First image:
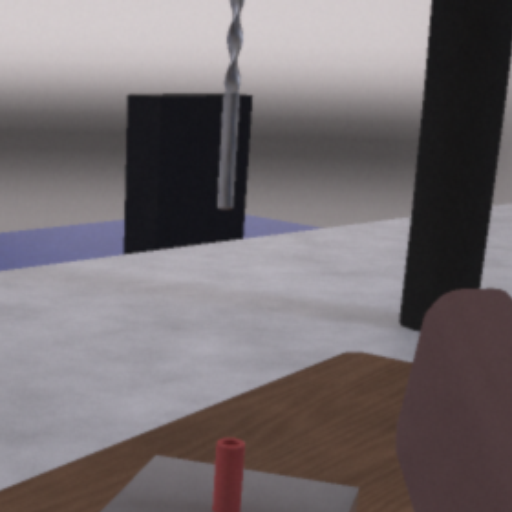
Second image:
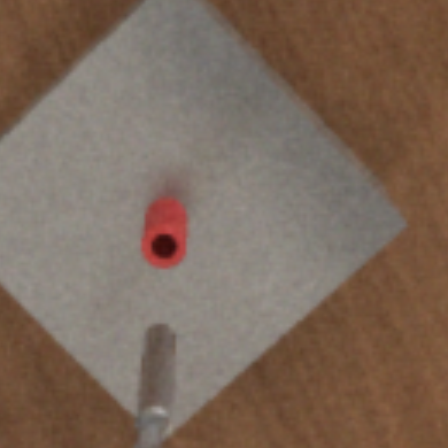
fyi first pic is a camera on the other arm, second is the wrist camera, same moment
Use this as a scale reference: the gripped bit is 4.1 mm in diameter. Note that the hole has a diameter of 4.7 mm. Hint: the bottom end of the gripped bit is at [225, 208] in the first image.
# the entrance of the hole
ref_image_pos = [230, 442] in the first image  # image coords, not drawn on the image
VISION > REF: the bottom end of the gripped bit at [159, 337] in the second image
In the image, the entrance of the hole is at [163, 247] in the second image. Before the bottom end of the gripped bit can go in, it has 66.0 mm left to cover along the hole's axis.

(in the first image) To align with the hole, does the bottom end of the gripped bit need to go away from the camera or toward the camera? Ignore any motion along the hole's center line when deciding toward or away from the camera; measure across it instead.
Away
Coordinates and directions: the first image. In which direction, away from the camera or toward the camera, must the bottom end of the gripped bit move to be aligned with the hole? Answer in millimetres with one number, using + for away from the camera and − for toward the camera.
3
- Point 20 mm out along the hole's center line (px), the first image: [235, 375]
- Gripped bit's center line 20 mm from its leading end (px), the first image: [229, 128]
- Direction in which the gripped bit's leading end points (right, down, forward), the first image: [-0.02, 0.94, 0.35]
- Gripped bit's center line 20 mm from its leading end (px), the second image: [155, 394]
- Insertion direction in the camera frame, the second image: [0.04, -0.21, 0.98]
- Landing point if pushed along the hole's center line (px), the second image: [168, 214]
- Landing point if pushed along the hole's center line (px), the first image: [211, 444]
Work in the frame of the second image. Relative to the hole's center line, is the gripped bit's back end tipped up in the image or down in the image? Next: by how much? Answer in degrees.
0°
